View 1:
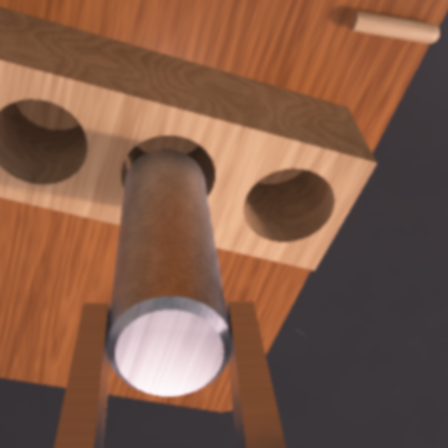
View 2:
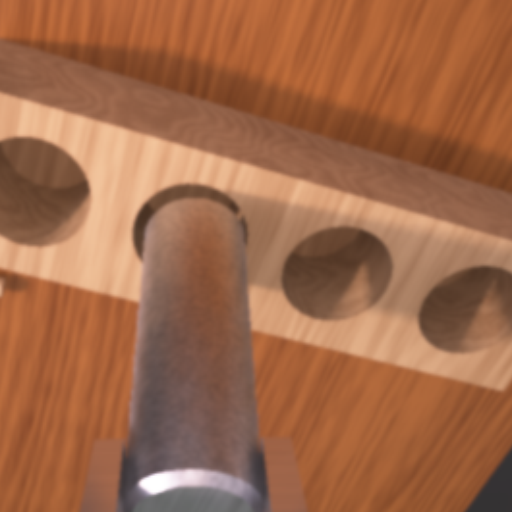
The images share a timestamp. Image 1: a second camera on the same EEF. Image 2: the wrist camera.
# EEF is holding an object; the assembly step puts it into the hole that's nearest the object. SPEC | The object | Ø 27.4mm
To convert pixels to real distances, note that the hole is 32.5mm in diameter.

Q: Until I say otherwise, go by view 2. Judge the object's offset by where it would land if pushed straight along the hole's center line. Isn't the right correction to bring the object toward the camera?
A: No

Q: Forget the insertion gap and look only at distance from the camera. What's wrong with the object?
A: Too close to the camera.

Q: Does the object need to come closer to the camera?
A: No.

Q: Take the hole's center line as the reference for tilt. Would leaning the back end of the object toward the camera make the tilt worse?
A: No

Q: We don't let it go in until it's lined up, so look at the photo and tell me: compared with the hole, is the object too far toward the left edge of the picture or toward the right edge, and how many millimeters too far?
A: Toward the right edge, 1.3 mm

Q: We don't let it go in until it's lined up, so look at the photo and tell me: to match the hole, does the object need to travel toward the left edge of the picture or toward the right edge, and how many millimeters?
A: Toward the left edge, 1.3 mm
